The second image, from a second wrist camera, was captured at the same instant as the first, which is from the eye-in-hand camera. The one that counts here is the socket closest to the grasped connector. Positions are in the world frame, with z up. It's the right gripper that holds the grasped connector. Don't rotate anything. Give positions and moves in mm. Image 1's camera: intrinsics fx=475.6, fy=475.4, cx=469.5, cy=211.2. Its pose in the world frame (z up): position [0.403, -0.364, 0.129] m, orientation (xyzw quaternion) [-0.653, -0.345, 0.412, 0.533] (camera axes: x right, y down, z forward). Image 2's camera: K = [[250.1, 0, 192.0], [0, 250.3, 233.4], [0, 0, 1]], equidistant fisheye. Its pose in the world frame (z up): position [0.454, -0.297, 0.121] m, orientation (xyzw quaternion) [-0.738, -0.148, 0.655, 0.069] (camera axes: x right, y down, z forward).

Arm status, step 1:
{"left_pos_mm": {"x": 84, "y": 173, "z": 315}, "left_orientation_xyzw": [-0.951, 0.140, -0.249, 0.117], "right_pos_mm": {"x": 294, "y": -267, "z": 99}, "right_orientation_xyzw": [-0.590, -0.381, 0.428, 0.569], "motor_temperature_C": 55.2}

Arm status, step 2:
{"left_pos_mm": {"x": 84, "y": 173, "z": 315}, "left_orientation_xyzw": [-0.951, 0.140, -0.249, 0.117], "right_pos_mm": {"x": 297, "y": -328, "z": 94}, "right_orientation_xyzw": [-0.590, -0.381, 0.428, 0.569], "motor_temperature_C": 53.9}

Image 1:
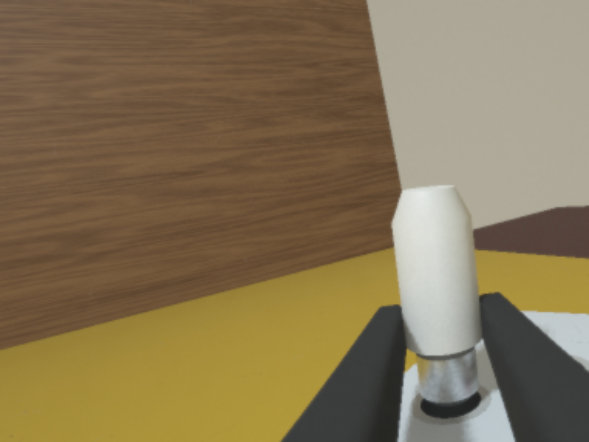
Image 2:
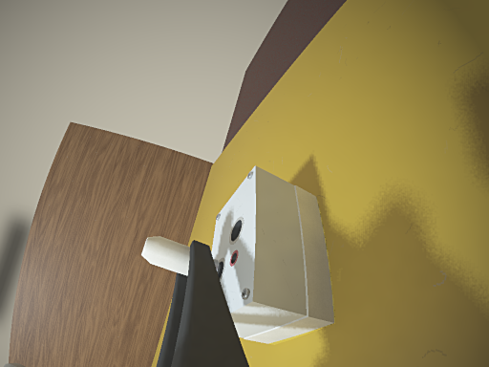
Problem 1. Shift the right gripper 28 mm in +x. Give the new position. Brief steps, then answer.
Now at {"x": 297, "y": -328, "z": 94}
Move by {"x": 28, "y": 0, "z": 0}
x: 297 + 28 = 325
y: -328 + 0 = -328
z: 94 + 0 = 94
=> {"x": 325, "y": -328, "z": 94}
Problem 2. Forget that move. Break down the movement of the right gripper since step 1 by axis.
{"x": 3, "y": -61, "z": -5}
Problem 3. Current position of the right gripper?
{"x": 297, "y": -328, "z": 94}
